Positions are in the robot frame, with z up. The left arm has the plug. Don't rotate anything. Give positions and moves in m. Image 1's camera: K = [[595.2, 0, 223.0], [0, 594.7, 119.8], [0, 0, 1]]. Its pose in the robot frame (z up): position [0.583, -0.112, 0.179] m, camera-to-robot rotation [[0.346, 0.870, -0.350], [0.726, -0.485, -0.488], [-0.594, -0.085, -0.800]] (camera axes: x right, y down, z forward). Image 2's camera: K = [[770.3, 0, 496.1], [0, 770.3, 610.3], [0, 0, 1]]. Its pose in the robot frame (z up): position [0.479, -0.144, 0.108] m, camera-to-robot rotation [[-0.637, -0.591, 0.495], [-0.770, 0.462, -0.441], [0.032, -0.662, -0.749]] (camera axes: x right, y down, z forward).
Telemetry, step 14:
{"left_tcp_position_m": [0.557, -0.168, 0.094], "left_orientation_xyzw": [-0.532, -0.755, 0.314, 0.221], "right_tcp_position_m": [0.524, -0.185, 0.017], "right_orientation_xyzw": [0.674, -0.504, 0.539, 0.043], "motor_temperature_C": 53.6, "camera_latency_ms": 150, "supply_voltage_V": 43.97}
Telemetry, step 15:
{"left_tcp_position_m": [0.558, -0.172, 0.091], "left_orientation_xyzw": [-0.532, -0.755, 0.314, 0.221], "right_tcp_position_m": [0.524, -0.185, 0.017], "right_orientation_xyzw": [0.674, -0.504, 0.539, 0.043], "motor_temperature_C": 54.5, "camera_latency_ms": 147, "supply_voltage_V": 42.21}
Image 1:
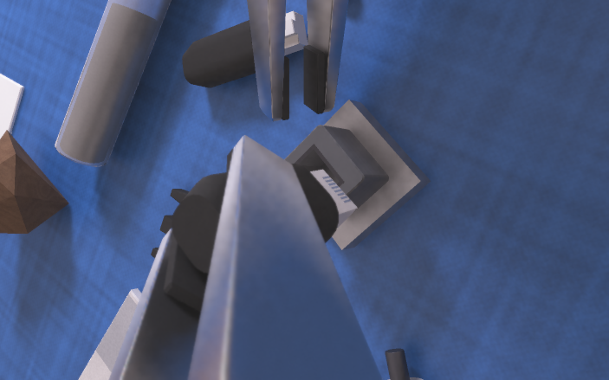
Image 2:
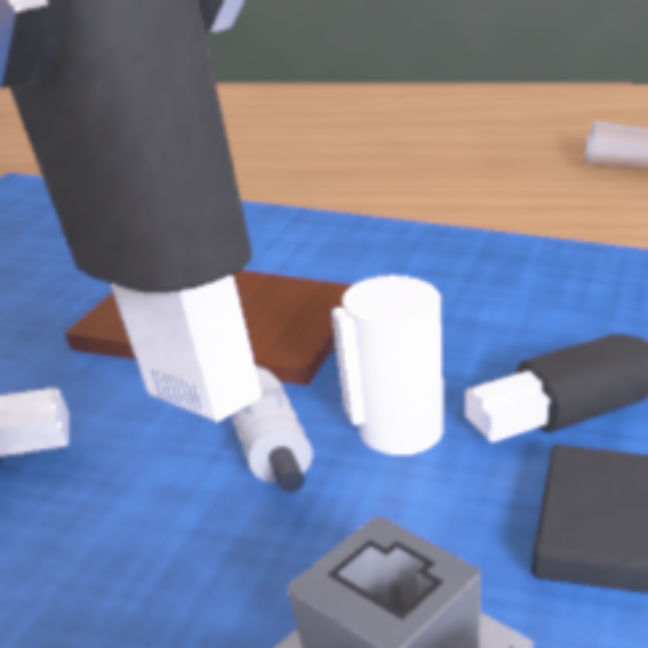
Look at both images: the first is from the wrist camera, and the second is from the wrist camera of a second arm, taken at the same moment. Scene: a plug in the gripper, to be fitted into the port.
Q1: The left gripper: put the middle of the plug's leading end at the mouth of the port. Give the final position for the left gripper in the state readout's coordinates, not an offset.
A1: [0.545, -0.186, 0.063]
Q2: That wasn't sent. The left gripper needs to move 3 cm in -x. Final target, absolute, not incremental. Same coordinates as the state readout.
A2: [0.528, -0.172, 0.091]
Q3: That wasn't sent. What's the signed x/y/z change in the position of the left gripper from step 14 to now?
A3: [0.001, -0.004, -0.003]
